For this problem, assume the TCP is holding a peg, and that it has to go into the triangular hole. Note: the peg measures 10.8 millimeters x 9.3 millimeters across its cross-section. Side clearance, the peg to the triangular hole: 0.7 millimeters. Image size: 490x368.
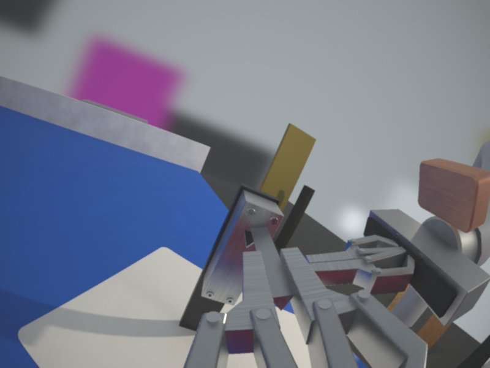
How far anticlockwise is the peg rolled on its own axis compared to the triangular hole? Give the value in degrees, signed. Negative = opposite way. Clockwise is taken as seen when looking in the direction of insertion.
+26
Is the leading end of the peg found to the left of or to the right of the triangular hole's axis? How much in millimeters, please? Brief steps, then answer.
Leading end at (258, 231), triangular hole at (251, 237)
Gap along the axis ≈ 1.7 mm
Pushed straight in, it lands at (258, 230)
Its miss has a component of 8.4 px to the right
Scale that way ≈ 1.51 px/mm
Offset = 8.4 / 1.51 = 5.6 mm
So: Right, 5.6 mm
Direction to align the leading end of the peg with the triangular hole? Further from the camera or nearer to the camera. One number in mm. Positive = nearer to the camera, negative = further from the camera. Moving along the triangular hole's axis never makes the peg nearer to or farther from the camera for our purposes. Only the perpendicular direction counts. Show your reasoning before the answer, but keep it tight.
Leading end at (258, 231), triangular hole at (251, 237)
Gap along the axis ≈ 1.7 mm
Pushed straight in, it lands at (258, 230)
Its miss has a component of 5.5 px nearer to the camera
Scale that way ≈ 1.33 px/mm
Offset = 5.5 / 1.33 = 4.1 mm
So: -4.1
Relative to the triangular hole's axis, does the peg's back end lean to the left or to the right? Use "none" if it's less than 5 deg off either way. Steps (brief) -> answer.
Leading end at (258, 231)
50 mm back along its center line: (275, 282)
If it were straight, that would be at (272, 278)
The difference has a component of 2.4 px to the right
At about 2.23 px/mm, that's 2.4 / 2.23 = 1.1 mm
Its back end leans asin(1.1 / 50) = 1° that way, so its leading end points to the left
So: none
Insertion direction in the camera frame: [-0.06, -0.20, 0.98]
